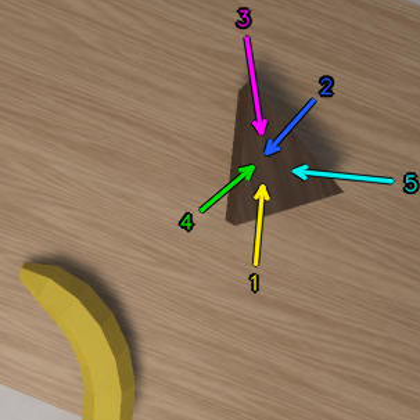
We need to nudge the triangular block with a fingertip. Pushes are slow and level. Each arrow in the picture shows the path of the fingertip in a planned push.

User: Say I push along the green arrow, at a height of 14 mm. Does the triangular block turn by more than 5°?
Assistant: No.
